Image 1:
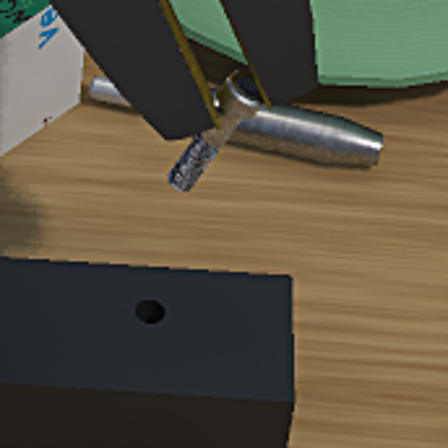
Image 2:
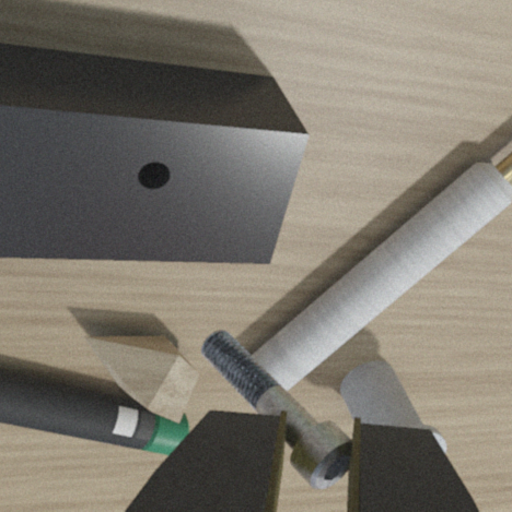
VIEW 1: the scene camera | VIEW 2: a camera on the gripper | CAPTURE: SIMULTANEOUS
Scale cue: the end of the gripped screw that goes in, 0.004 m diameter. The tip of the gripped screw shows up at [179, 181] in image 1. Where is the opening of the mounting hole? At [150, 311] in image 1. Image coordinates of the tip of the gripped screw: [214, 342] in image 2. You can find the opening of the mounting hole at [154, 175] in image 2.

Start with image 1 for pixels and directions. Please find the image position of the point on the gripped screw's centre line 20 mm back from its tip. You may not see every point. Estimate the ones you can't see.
[243, 93]
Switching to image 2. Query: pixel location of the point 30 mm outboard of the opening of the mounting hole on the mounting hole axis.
[200, 315]
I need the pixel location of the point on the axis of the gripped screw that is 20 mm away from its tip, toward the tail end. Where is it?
[326, 457]
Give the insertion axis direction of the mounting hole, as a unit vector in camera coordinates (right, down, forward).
[-0.34, -0.59, 0.73]
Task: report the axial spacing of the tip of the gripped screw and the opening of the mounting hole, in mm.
32.3 mm
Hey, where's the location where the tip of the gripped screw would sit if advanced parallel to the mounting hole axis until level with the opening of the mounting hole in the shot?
[162, 189]
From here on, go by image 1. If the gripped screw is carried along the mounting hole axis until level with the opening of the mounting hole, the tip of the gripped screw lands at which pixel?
[160, 323]
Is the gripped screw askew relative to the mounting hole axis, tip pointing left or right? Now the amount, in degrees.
left, 21°
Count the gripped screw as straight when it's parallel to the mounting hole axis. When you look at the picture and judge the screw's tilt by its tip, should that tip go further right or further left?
The tip should go further right.
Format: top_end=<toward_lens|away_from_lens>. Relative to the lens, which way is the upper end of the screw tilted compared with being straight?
top_end=away_from_lens
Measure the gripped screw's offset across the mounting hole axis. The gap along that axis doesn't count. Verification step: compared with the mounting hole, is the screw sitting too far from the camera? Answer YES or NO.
NO
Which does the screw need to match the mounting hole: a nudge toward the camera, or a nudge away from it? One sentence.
It needs a nudge away from the camera.
